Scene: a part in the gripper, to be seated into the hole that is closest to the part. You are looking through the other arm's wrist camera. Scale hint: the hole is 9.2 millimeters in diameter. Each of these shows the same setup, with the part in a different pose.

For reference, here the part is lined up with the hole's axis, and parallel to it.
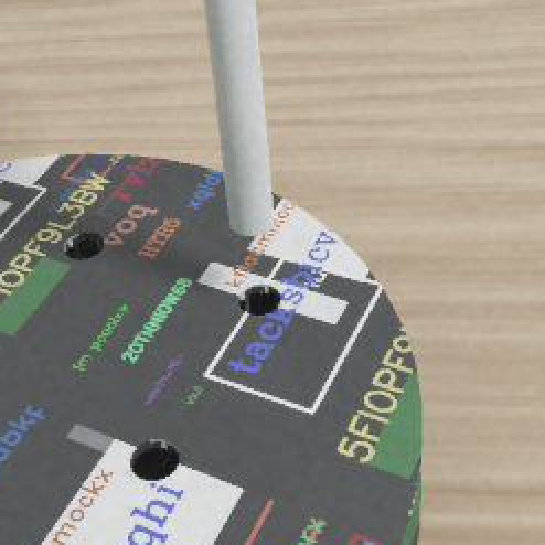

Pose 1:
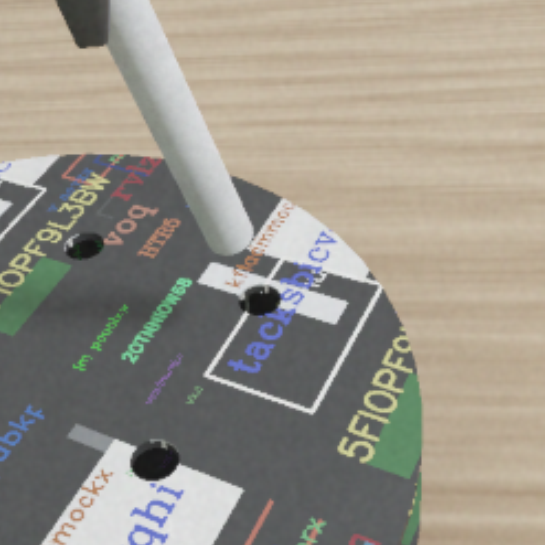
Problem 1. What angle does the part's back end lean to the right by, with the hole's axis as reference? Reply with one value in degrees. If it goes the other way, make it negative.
-12
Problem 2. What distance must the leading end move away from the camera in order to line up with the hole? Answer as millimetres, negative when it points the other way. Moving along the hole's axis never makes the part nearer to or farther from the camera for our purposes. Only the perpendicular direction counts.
11.2
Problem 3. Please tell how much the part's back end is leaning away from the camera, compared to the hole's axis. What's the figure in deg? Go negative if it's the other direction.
-11
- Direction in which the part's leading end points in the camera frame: [0.31, 0.63, 0.72]

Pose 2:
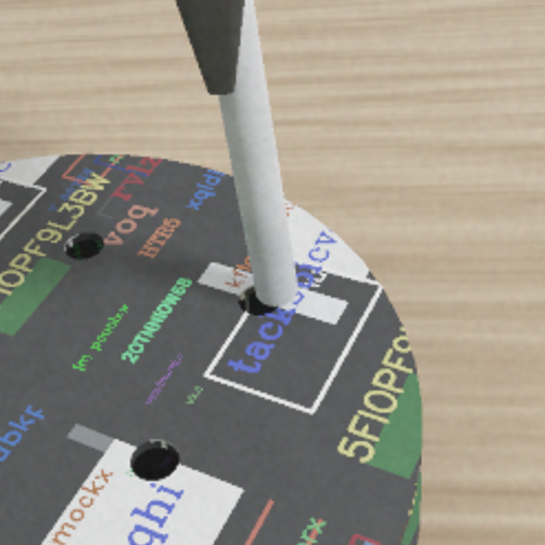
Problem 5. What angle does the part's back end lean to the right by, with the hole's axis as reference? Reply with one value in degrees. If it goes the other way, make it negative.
-3
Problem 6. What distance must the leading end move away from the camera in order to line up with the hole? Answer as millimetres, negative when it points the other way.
-0.1
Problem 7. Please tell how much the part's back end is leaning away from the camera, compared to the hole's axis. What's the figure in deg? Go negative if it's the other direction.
-5
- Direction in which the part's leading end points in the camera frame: [0.17, 0.74, 0.65]

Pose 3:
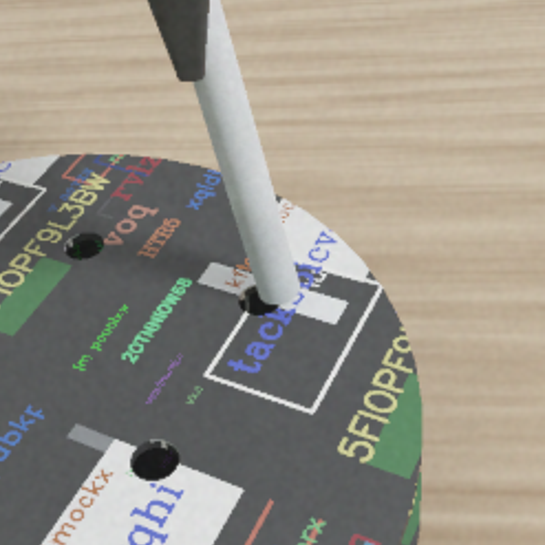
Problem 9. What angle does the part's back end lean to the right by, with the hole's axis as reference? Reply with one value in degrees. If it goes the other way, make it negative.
-8
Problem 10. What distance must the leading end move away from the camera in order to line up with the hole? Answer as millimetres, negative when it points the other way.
-0.8
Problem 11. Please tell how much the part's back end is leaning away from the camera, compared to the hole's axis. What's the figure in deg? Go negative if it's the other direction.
0
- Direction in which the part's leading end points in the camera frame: [0.26, 0.77, 0.58]

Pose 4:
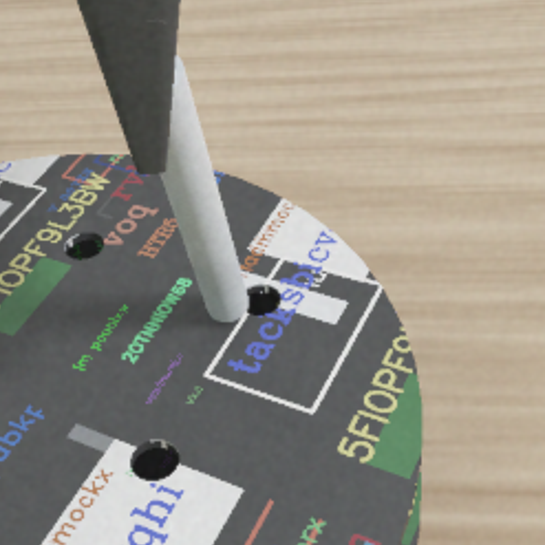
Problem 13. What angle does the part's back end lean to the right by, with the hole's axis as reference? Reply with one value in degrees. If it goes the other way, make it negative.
-5
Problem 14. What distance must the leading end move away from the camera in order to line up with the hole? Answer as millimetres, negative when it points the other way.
3.3
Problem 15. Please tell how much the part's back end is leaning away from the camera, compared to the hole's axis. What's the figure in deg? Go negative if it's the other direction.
-17
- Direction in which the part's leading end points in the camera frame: [0.18, 0.58, 0.79]

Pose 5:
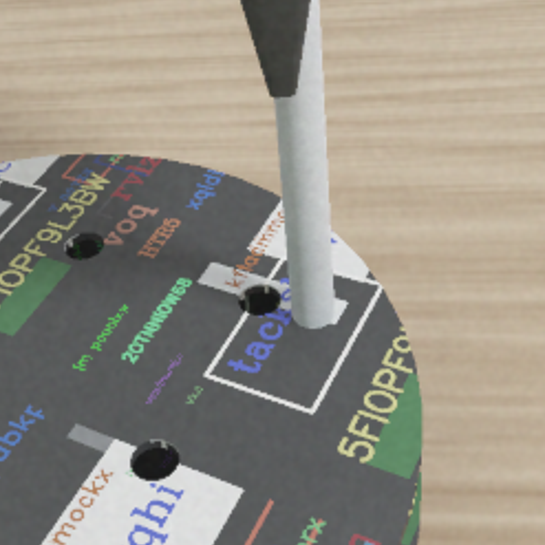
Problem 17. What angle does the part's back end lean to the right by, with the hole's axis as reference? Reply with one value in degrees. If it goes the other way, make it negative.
0
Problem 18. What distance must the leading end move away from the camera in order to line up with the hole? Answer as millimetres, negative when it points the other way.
5.0
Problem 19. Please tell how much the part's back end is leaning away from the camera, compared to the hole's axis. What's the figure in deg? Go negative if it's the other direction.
-1
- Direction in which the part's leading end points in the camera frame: [0.12, 0.79, 0.60]

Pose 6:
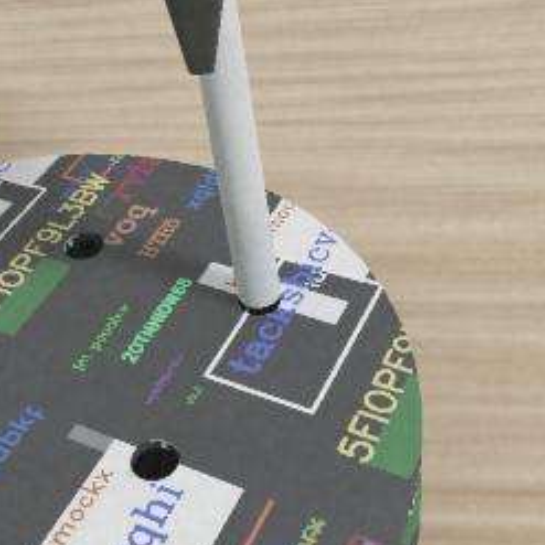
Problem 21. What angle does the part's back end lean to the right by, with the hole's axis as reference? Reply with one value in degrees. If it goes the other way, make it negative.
-3
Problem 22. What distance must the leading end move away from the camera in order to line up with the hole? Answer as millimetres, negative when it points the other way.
0.2
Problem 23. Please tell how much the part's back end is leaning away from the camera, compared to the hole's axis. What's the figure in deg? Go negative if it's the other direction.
1
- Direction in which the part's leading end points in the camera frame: [0.16, 0.80, 0.58]

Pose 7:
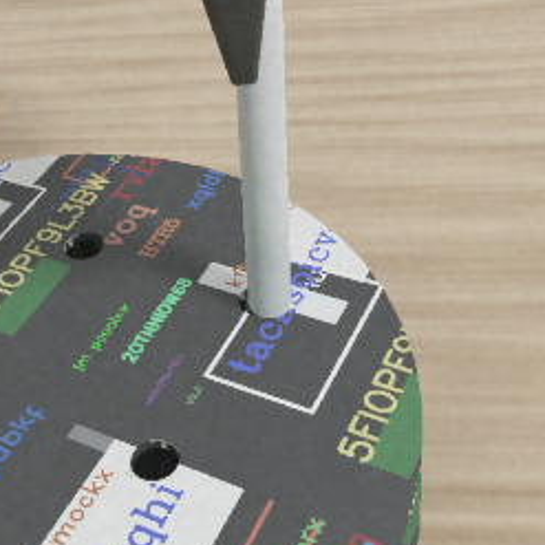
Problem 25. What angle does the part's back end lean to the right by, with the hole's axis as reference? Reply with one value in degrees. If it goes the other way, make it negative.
2
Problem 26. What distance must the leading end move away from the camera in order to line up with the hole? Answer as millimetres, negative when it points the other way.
1.5
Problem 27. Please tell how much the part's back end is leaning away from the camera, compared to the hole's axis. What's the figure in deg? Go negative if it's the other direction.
0
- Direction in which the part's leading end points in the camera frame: [0.08, 0.80, 0.60]
